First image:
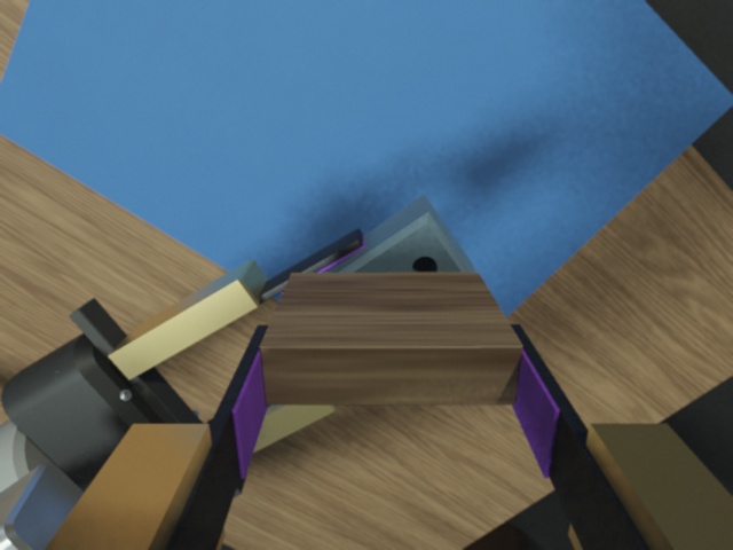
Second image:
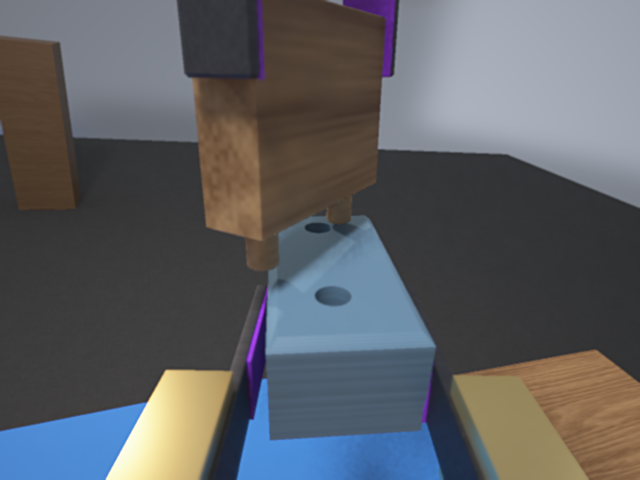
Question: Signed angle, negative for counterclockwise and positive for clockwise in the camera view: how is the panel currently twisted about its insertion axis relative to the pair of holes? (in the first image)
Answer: 36°
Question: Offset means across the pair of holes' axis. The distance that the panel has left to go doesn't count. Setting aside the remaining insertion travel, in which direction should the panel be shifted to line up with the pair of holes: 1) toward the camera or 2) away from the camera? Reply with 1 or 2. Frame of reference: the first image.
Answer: 2
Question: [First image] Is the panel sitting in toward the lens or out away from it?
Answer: in
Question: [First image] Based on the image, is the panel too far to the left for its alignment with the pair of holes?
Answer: No
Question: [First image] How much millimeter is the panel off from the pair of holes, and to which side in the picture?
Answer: 1.6 mm to the right
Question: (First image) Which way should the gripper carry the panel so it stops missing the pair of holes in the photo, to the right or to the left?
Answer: It should carry it to the left.
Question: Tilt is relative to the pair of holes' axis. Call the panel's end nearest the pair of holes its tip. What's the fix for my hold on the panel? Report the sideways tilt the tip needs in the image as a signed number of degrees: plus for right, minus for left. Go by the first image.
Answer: 3°
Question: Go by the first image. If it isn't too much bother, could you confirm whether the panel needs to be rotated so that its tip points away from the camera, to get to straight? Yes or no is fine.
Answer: No
